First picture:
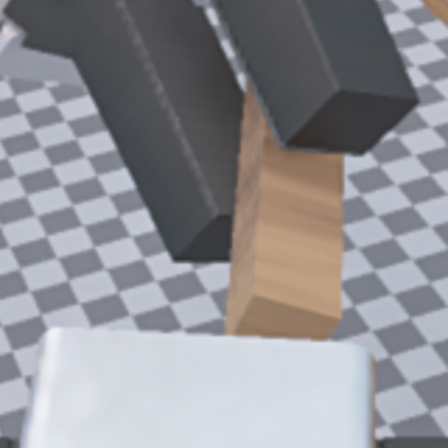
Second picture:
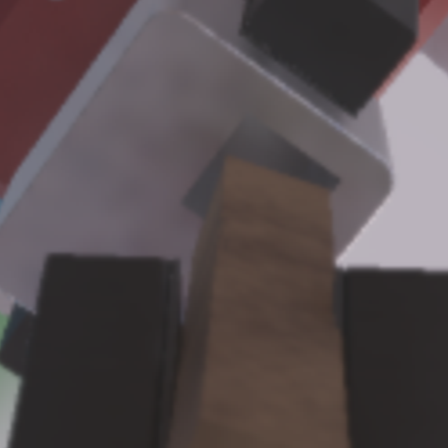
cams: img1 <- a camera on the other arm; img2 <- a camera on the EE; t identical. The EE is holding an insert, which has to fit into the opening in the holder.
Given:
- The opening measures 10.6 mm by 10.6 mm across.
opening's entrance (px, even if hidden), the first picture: [274, 405]
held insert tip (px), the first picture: [281, 336]
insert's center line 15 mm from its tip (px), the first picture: [286, 233]
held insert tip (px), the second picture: [260, 221]
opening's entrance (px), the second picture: [260, 191]
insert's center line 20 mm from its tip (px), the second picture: [257, 307]
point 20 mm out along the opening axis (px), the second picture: [259, 269]
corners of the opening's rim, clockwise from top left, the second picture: [248, 111], [342, 179], [272, 267], [179, 202]
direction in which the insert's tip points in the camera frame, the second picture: [0.01, -0.43, 0.90]
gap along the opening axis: 9 mm
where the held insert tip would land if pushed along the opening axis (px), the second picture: [261, 188]
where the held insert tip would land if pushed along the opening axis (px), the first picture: [277, 406]

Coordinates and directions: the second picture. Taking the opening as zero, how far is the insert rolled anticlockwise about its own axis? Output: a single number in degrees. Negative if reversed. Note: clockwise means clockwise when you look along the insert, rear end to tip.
17.5

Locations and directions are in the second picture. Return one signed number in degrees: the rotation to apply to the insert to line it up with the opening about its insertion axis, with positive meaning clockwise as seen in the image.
17.5

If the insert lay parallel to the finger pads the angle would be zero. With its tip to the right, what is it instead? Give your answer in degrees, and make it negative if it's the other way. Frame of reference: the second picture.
0.0

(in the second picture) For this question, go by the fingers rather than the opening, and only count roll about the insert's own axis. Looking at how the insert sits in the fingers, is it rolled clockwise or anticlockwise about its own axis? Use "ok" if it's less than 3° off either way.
clockwise

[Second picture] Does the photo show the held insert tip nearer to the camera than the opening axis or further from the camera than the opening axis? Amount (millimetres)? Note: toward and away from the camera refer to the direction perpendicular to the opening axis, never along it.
0 mm

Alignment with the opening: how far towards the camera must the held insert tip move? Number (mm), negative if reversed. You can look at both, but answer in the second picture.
0
